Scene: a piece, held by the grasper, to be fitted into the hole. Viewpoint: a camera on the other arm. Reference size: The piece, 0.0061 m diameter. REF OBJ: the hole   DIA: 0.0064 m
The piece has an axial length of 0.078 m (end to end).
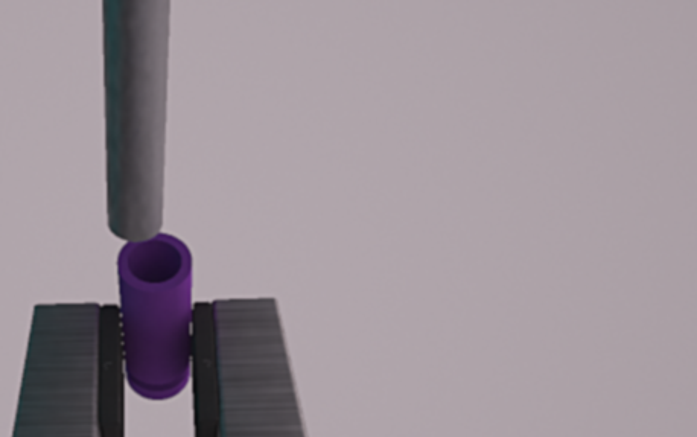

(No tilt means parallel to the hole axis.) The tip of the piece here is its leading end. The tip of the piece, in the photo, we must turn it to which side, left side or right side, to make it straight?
right

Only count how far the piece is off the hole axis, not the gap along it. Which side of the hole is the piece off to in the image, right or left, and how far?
Left, 2.1 mm

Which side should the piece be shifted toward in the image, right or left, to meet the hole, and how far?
Right, 2.1 mm

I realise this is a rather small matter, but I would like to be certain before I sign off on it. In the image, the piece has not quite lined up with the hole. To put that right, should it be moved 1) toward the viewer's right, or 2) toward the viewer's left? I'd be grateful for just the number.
1

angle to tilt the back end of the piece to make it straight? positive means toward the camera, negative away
+5°

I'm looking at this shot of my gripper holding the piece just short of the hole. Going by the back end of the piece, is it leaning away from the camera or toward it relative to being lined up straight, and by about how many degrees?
Away from the camera, 5°

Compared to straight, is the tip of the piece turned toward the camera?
Yes
